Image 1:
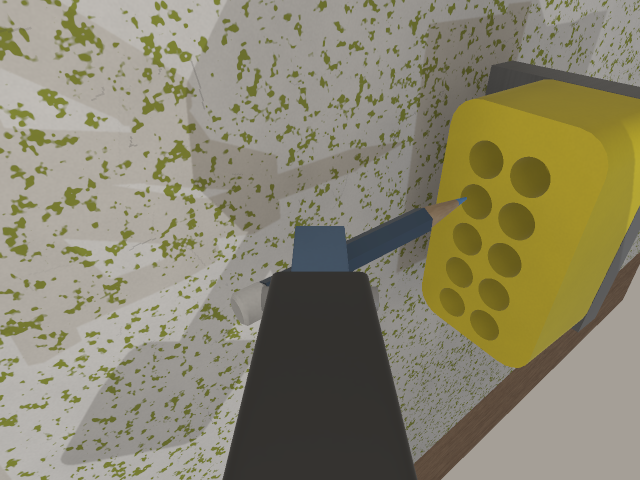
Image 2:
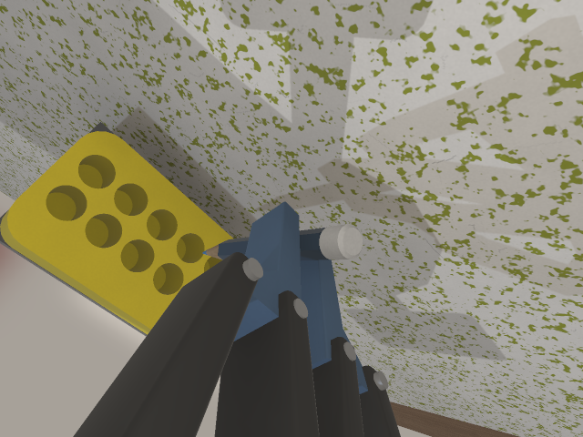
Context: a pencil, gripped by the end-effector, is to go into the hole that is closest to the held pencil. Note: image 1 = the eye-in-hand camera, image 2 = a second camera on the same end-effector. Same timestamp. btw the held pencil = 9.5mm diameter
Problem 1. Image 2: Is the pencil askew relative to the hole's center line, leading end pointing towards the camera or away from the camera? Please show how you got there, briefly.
If it were straight, the pencil would be seen about 27° from end-on
It's seen about 25° from end-on
Its tail end leans 27 - 25 = 2° towards the camera, so its leading end points away from the camera
Answer: away
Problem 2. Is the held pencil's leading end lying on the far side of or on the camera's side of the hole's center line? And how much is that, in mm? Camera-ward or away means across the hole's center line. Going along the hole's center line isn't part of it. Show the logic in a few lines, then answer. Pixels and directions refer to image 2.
Image 2: leading end at [203, 252], hole at [190, 248]
Image 1: leading end at [466, 198], hole at [475, 202]
Let g be the gap along the axis, d the offset away from image 2's camera, and s the offset downward in image 2
s ≈ 2.4 mm
In image 2 it looks 5.5 mm out along the axis: 0.42 g + 0.91 d - 0.01 s = 5.5
In image 1 it looks 2.4 mm out along the axis: 0.66 g - 0.08 d - 0.75 s = 2.4
Solving: g = 6.7 mm, d = 3.0 mm
Answer: far side, 3.0 mm
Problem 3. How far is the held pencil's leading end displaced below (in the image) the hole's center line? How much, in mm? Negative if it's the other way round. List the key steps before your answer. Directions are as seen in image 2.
Leading end at [203, 252], hole at [190, 248]
Gap along the axis ≈ 6.6 mm
Pushed straight in, it lands at [197, 253]
Its miss has a component of 5.1 px down in the image
Scale that way ≈ 2.16 px/mm
Offset = 5.1 / 2.16 = 2.4 mm
Answer: 2.4
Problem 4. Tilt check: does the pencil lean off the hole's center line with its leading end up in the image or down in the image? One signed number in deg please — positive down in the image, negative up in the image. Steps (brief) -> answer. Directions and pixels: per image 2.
Leading end at [203, 252]
50 mm back along its center line: [264, 248]
If it were straight, that would be at [268, 250]
The difference has a component of 2.7 px up in the image
At about 2.84 px/mm, that's 2.7 / 2.84 = 1.0 mm
Its tail end leans asin(1.0 / 50) = 1° that way, so its leading end points down in the image
Answer: 1
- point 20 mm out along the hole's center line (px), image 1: [439, 218]
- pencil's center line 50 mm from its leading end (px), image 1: [360, 250]
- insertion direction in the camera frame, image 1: [0.81, -0.33, 0.48]
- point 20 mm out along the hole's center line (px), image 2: [211, 247]
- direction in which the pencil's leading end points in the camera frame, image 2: [-0.61, 0.10, 0.79]
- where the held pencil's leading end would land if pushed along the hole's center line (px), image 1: [477, 193]
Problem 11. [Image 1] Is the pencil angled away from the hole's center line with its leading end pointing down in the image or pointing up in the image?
up
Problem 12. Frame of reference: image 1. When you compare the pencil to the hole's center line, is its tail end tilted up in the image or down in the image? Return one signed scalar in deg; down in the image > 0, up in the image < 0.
2
